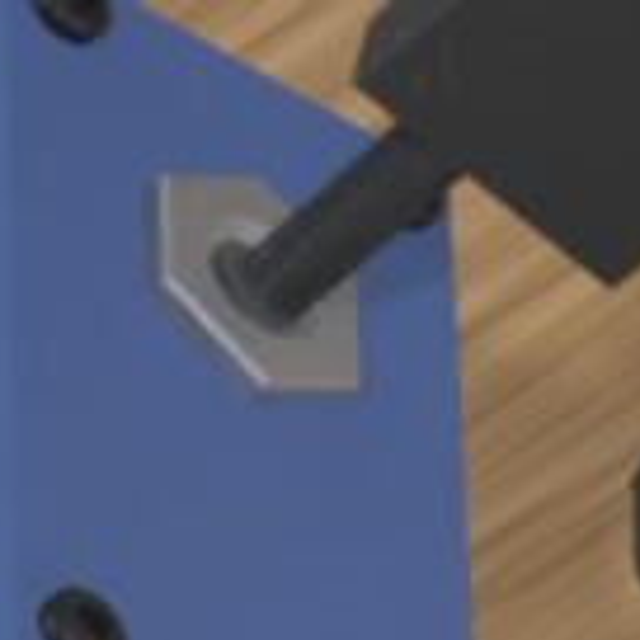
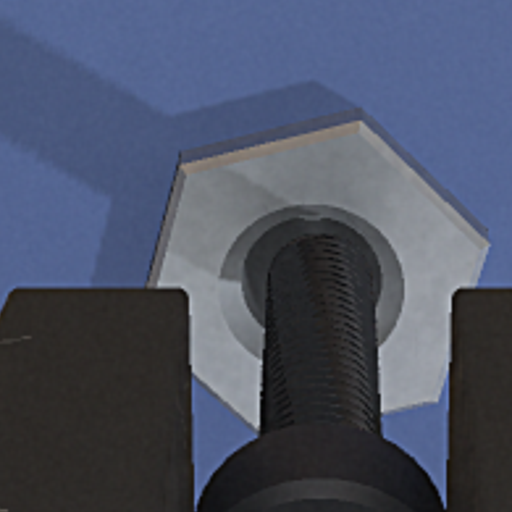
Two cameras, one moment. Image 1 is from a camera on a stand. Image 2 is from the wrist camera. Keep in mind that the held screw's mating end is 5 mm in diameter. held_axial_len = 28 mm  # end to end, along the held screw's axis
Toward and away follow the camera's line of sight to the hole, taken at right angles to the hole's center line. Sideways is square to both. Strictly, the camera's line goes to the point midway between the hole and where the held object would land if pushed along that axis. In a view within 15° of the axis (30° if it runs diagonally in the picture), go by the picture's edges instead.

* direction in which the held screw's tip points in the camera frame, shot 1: [-0.69, 0.49, 0.53]

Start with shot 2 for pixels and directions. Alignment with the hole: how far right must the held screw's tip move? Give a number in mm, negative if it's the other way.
0
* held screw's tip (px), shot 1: (272, 286)
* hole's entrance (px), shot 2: (311, 290)
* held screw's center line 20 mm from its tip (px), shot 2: (320, 492)

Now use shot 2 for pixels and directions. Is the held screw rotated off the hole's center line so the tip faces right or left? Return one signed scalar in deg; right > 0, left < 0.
0.0
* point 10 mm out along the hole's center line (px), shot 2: (310, 387)
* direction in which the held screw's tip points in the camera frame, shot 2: [0.00, -0.45, 0.89]
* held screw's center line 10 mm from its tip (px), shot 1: (382, 191)
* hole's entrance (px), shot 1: (264, 277)
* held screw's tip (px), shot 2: (320, 280)
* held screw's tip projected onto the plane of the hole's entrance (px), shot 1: (270, 287)
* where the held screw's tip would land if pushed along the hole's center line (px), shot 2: (320, 279)

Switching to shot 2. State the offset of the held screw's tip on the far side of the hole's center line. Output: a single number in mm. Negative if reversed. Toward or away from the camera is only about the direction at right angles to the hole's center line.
-1

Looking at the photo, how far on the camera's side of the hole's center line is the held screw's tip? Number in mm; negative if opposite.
1
